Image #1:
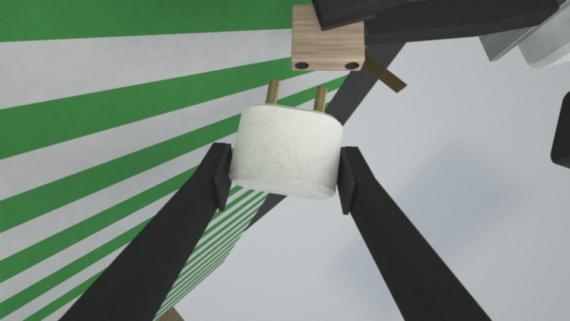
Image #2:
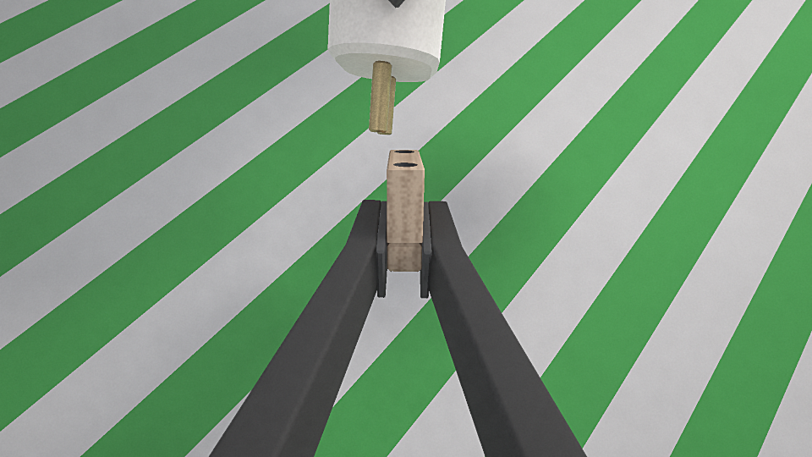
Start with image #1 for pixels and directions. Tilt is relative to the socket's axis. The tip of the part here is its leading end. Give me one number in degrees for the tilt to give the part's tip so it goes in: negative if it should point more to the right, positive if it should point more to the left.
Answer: +7.2°
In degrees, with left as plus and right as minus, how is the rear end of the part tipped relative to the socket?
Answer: +7.2°
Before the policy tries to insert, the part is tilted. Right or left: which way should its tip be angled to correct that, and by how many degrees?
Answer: Left, 7.2 degrees
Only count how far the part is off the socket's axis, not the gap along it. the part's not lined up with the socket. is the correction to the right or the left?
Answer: to the right
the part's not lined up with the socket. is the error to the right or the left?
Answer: to the left
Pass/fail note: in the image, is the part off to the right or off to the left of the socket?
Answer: Off to the left
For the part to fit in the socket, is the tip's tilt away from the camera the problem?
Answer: Yes
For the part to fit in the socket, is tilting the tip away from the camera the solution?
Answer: No
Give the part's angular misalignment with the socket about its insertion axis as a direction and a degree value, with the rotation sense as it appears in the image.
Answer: clockwise 2.8 deg
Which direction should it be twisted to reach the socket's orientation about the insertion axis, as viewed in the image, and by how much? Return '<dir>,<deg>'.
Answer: counterclockwise,2.8
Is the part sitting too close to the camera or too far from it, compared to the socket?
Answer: Too far
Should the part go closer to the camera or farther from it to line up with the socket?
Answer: Closer
